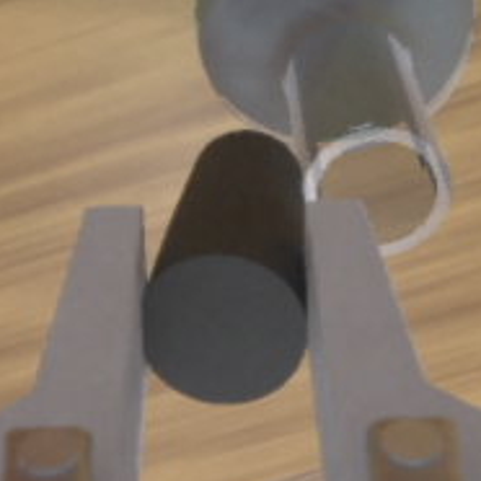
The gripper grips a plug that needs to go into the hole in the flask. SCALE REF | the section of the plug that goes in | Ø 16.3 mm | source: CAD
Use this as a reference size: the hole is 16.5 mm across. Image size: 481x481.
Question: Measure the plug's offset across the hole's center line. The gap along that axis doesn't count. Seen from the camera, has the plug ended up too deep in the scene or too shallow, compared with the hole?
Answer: Too shallow
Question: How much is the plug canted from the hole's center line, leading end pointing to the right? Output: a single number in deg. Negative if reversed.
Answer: +5.0
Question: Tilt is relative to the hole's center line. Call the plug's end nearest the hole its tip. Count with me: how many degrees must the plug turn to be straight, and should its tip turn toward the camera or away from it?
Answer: 6.2 degrees, toward the camera.
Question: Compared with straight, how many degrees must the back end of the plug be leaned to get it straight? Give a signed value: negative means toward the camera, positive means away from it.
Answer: +6.2°
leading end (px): (247, 181)
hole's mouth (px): (376, 194)
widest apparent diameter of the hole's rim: 122 px
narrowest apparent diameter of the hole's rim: 104 px
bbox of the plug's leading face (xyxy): [191, 129, 303, 231]
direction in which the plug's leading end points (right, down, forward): [0.09, -0.35, 0.93]
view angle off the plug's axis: 25.0 degrees
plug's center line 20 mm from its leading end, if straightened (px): (252, 270)
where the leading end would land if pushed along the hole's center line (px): (245, 150)
